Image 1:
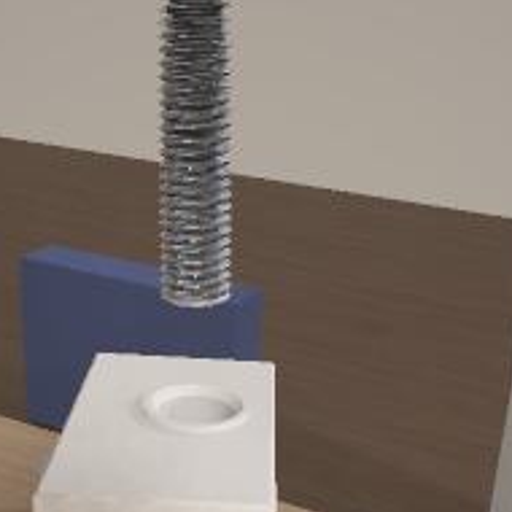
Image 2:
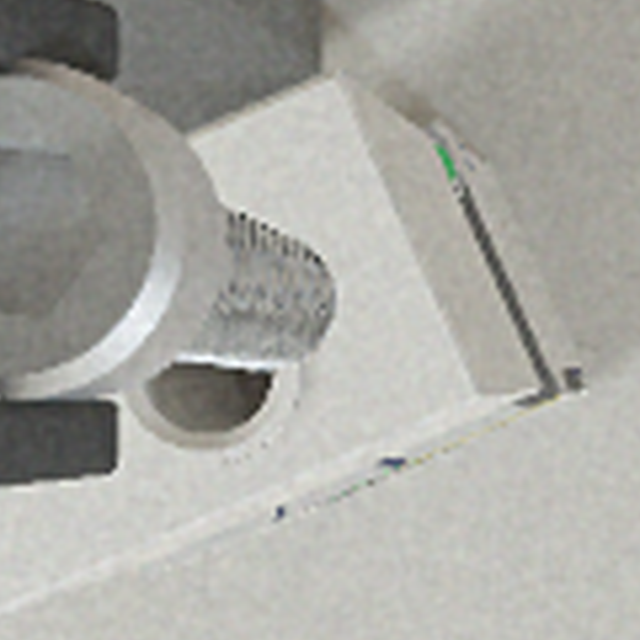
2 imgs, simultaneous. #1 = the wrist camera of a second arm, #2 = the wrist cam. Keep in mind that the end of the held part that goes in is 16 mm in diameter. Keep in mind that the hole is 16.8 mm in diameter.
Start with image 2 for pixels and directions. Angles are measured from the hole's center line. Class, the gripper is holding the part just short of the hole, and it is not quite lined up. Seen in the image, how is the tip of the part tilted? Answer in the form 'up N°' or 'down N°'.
down 2°
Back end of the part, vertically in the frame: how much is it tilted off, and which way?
2°, up
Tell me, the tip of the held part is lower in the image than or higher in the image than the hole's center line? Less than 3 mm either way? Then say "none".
higher
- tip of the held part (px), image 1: [195, 296]
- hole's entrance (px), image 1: [196, 403]
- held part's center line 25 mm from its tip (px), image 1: [195, 185]
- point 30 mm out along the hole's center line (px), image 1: [200, 272]
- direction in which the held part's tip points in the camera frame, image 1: [-0.02, 0.92, 0.40]
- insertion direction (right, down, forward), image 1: [-0.05, 0.91, 0.42]
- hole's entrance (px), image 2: [203, 368]
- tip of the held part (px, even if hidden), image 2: [269, 302]
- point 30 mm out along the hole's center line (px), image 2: [132, 369]
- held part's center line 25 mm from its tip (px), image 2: [215, 286]
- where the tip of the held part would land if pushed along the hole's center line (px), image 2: [305, 307]
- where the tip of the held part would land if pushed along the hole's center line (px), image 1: [193, 376]
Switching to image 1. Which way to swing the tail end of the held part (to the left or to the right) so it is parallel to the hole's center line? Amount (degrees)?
2 deg right
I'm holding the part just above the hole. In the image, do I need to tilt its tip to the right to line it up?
No
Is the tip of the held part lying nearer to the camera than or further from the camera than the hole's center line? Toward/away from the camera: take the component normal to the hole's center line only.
further
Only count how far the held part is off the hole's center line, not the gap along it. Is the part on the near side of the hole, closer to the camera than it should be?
No
